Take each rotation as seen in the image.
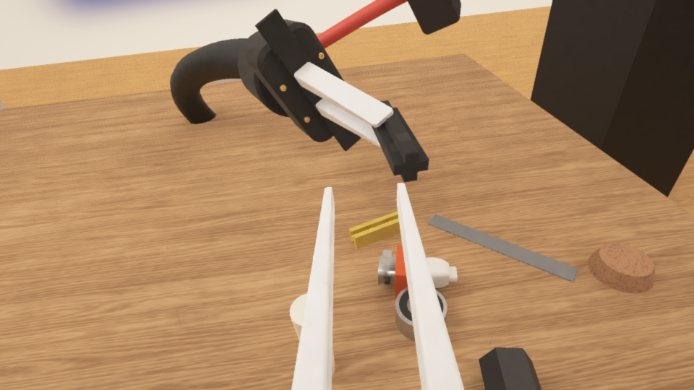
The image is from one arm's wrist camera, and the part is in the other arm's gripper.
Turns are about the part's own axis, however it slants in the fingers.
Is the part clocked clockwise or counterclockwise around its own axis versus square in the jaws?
Clockwise
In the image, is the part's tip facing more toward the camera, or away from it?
Toward
